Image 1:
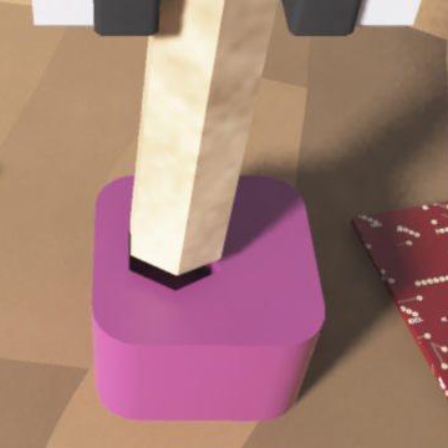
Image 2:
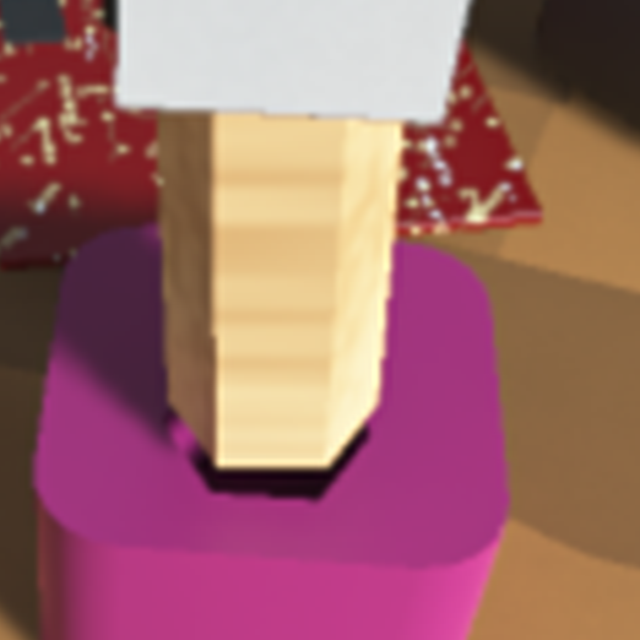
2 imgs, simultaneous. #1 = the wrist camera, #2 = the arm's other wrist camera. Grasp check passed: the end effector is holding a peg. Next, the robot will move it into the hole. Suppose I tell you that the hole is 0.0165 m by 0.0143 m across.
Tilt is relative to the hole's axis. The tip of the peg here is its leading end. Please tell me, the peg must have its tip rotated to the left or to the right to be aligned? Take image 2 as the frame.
To the left.
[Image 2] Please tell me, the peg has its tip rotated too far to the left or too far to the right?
Too far to the right.
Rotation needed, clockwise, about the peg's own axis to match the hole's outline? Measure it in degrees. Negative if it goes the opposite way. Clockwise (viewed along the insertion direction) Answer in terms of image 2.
0
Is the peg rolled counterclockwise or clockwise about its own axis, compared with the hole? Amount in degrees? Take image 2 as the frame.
0°
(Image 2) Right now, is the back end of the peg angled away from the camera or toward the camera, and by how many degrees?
Away from the camera, 3 degrees
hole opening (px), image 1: (173, 250)
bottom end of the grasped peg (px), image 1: (174, 238)
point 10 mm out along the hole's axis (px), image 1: (177, 206)
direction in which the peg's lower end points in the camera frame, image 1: [-0.06, 0.67, 0.74]
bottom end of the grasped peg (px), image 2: (271, 401)
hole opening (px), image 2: (266, 426)
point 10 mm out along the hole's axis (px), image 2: (279, 336)
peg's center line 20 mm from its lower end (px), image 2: (277, 186)
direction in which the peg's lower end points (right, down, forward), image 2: [0.07, 0.67, 0.74]
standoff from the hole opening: 3 mm
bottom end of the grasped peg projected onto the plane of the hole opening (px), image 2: (268, 426)
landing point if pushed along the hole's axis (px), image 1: (173, 251)
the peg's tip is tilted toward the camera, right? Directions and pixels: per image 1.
yes
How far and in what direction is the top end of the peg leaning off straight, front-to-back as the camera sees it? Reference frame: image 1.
5° away from the camera
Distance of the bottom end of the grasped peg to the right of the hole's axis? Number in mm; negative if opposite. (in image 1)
0
